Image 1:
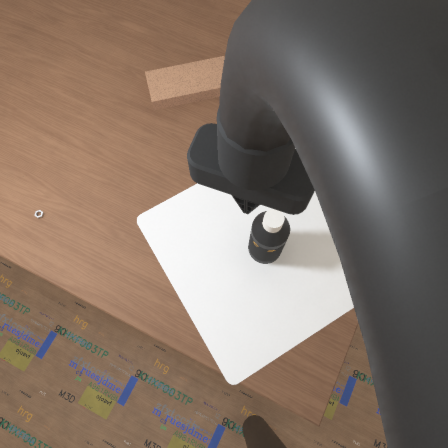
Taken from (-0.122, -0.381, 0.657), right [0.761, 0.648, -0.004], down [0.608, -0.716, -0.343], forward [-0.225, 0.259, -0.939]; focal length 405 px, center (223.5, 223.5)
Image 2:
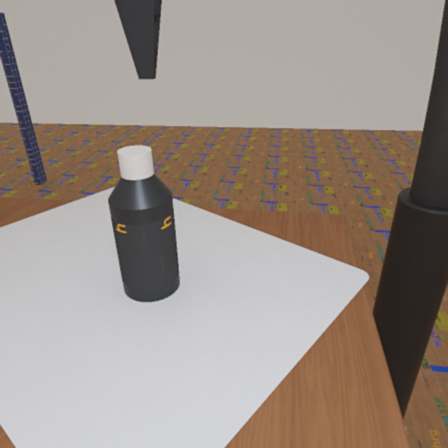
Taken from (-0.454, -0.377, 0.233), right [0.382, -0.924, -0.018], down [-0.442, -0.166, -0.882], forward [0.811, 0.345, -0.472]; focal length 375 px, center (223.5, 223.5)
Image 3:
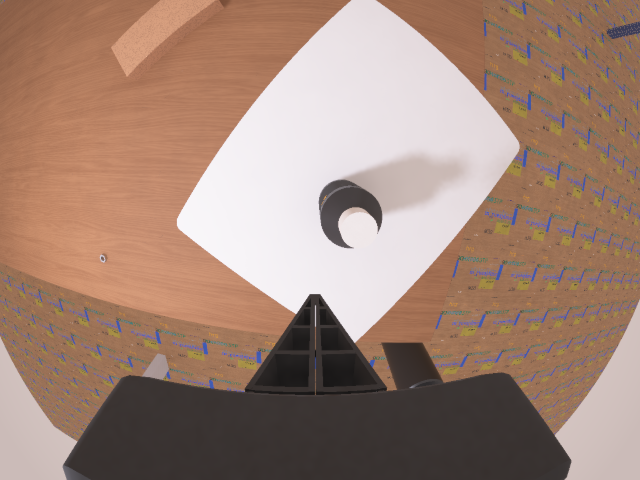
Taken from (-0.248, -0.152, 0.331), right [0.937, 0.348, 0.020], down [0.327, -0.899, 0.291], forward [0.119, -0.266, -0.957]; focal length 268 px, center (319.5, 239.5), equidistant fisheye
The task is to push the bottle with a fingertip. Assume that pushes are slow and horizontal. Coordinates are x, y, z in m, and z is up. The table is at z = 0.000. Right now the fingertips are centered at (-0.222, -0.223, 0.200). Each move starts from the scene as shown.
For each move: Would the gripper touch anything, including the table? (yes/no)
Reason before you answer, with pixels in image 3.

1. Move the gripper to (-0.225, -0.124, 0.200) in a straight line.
Path of the gripper's tip: (315, 302) to (378, 126)
Height above the table: 0.200 m to 0.200 m
Nothing is in the way.
Answer: no

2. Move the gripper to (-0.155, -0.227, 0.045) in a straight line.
Path of the gripper's tip: (315, 302) to (368, 252)
Height above the table: 0.200 m to 0.045 m
Nothing is in the way.
Answer: no

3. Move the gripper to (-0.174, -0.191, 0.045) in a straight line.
Path of the gripper's tip: (315, 302) to (365, 218)
Height above the table: 0.200 m to 0.045 m
After 0.073 m, a finger hits the bottle at (353, 247).
Answer: yes

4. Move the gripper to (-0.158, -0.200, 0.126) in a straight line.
Path of the gripper's tip: (315, 302) to (395, 255)
Height above the table: 0.200 m to 0.126 m
Nothing is in the way.
Answer: no
